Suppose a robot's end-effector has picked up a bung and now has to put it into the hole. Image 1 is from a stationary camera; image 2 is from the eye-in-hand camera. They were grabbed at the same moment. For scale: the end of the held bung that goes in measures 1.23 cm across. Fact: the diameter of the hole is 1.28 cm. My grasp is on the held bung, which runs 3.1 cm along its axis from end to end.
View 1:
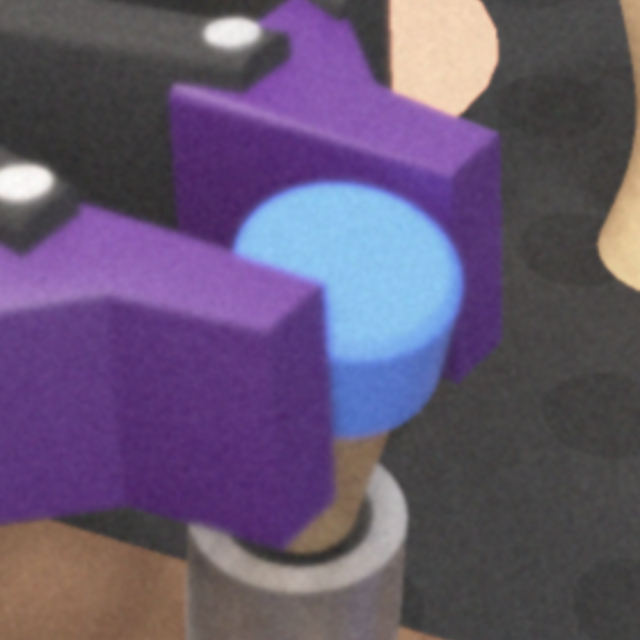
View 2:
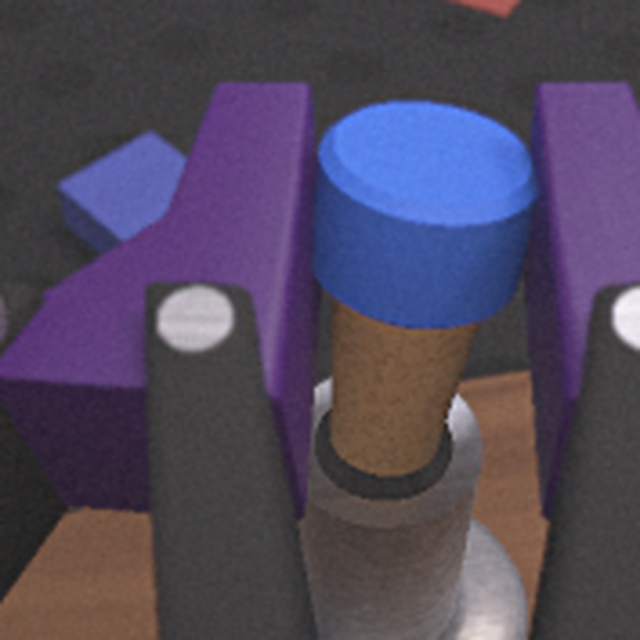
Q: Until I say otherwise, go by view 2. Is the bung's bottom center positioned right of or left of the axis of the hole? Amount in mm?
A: 0.0 mm
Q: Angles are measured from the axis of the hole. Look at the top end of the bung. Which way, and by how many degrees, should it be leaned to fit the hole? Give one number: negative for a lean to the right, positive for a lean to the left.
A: +5°
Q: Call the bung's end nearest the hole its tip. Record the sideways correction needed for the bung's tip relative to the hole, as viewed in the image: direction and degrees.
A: Right, 5°
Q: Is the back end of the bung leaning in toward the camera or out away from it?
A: away
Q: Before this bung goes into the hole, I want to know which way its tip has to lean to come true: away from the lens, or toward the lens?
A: Away from the lens
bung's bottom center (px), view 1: (297, 502)
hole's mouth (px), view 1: (297, 511)
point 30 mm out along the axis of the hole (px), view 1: (308, 229)
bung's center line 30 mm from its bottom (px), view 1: (348, 267)
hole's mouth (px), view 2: (383, 443)
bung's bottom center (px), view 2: (384, 436)
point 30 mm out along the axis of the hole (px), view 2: (397, 210)
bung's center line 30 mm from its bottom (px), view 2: (431, 158)
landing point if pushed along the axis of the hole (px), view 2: (383, 443)
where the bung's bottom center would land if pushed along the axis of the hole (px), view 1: (296, 512)
